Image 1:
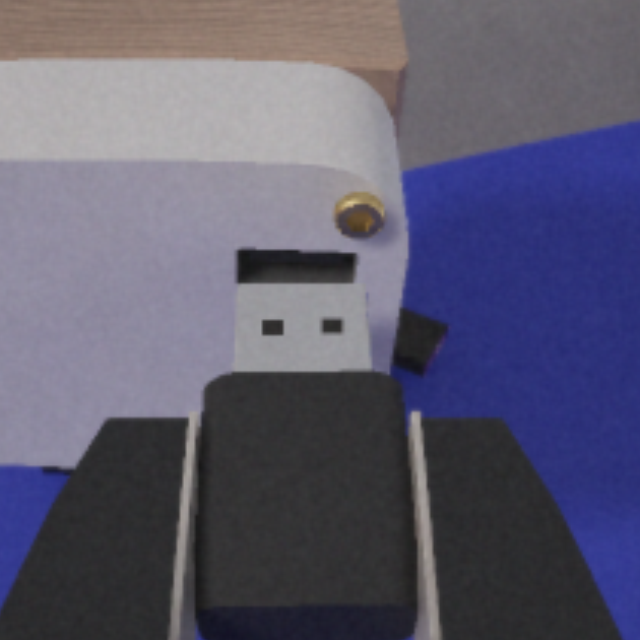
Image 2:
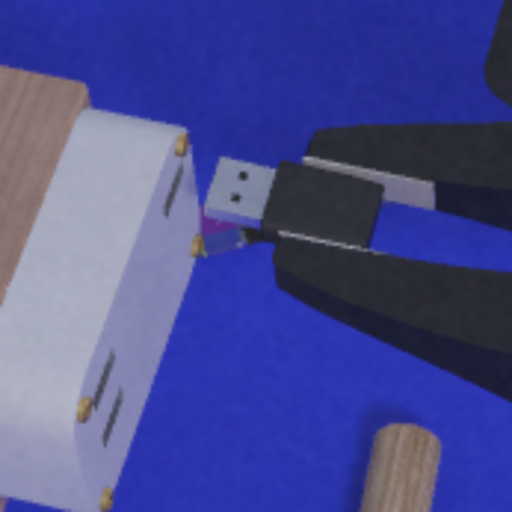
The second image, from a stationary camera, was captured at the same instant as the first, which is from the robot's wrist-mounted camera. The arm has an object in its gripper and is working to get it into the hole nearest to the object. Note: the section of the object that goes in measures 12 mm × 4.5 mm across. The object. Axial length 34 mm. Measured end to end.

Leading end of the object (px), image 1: x=301, y=297
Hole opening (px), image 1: x=296, y=269
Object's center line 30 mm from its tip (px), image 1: x=306, y=584
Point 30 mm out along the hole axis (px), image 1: x=294, y=507
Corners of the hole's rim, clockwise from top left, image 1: x=235, y=248, x=358, y=252, x=354, y=289, x=235, y=285
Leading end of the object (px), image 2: x=212, y=186
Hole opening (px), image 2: x=173, y=189
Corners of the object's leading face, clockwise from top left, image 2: x=220, y=155, x=220, y=167, x=204, y=216, x=204, y=205
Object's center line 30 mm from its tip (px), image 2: x=356, y=220
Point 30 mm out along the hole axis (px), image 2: x=316, y=219
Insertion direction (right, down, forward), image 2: [-0.97, -0.21, 0.14]
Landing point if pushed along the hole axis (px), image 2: x=172, y=178
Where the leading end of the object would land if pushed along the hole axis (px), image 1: x=301, y=242
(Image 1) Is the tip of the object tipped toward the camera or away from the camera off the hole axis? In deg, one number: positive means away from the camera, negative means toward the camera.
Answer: -4
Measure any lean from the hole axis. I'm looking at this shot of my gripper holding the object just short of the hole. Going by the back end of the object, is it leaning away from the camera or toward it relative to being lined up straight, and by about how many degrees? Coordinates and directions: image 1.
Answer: Away from the camera, 4°
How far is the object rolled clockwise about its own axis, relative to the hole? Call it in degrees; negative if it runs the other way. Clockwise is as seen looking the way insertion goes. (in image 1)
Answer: -3
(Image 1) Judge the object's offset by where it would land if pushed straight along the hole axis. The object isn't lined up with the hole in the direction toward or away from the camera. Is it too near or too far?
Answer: Too near
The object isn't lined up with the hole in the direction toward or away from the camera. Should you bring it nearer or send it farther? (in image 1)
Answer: Farther
